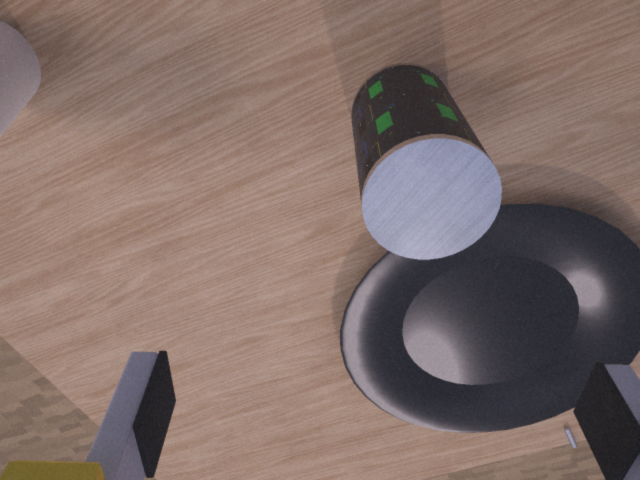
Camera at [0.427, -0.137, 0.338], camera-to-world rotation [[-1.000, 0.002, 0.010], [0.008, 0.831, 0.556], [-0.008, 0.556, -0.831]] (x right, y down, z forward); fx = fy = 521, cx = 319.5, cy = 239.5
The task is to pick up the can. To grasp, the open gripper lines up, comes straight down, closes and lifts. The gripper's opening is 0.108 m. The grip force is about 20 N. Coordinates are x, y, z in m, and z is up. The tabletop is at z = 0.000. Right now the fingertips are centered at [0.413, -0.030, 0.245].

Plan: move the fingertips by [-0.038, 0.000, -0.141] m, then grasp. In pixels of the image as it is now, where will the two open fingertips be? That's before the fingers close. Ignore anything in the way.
[321, 151] and [542, 158]

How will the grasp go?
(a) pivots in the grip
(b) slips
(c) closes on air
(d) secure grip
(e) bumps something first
d
